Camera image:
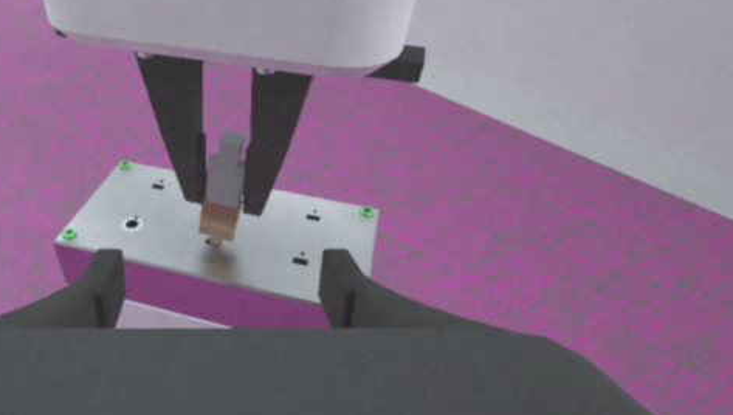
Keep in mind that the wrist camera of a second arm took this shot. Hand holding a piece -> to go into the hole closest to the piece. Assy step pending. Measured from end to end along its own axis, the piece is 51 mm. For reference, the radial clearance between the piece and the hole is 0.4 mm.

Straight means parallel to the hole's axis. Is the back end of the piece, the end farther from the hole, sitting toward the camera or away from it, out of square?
Toward the camera
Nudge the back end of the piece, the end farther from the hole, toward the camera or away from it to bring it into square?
Away from it
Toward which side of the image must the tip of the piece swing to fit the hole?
Right
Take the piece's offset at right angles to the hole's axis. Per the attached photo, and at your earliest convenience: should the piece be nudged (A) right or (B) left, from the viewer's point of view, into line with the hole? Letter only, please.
B
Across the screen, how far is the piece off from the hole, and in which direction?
1 mm to the right
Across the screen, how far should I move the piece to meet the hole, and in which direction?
1 mm to the left
